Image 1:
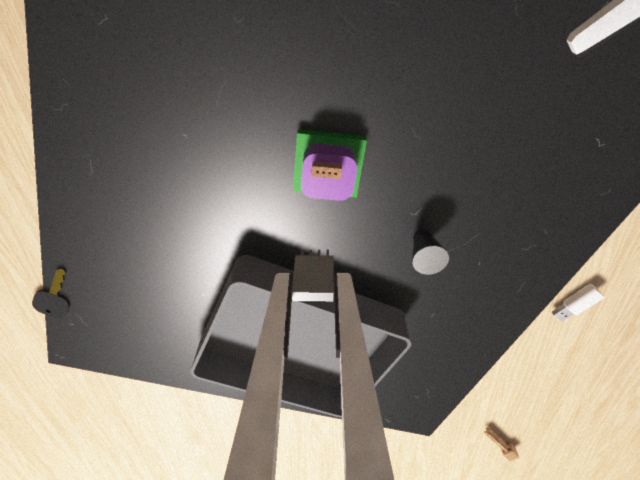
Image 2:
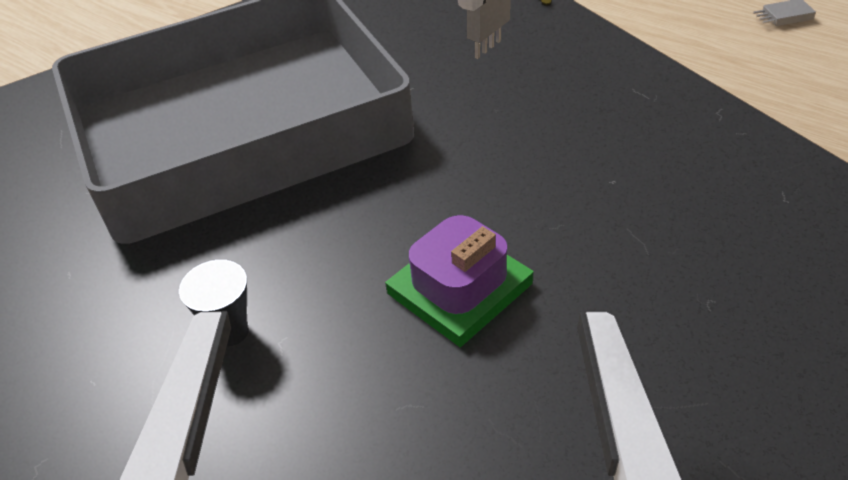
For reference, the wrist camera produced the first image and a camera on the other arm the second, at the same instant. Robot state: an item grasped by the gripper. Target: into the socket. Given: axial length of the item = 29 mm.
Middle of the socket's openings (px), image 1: (326, 172)
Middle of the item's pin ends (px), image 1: (314, 250)
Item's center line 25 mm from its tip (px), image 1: (313, 289)
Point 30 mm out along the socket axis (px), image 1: (327, 198)
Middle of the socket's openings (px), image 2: (473, 242)
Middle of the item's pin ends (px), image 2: (487, 49)
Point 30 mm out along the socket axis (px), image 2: (471, 180)
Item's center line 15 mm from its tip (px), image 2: (489, 3)
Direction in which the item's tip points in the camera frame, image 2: [0.04, 0.69, 0.72]
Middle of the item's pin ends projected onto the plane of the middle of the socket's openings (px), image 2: (489, 236)
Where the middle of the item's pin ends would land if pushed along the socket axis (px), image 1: (316, 168)
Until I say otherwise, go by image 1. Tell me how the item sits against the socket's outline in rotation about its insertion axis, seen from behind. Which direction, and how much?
Counterclockwise, 6 degrees
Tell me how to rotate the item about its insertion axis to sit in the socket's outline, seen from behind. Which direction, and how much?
Clockwise, 6 degrees
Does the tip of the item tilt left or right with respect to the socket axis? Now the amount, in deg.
Right, 1 degree
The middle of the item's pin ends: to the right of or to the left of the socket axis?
Left
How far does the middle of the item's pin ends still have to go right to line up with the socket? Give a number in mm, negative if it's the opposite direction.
+6
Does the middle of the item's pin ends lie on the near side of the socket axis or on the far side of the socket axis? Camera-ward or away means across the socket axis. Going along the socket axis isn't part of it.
Near side
